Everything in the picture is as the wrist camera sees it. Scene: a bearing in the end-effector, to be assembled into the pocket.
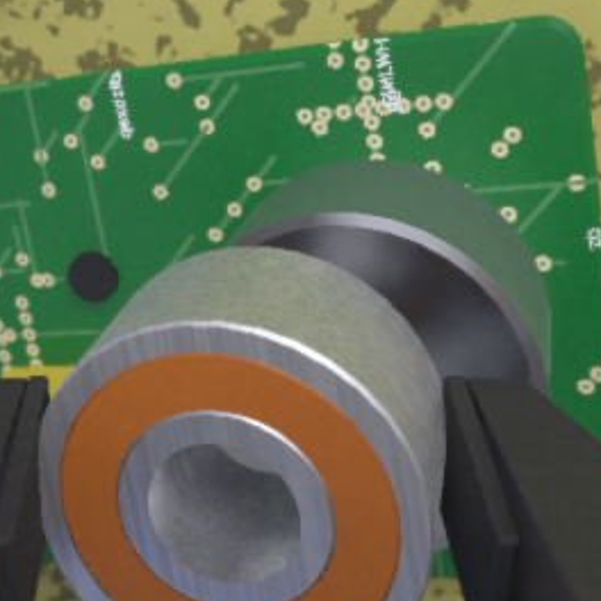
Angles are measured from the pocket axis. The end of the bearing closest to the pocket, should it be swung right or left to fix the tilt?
It should be swung right.
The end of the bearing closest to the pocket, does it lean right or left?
It leans left.
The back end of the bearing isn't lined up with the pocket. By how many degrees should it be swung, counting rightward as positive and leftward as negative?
-2°
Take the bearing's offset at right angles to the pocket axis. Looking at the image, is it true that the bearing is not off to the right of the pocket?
Yes
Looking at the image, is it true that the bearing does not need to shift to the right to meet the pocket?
No
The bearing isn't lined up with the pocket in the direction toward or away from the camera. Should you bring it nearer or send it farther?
Nearer
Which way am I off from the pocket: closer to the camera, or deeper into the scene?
Deeper into the scene.
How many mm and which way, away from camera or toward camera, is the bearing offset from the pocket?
3 mm away from the camera.
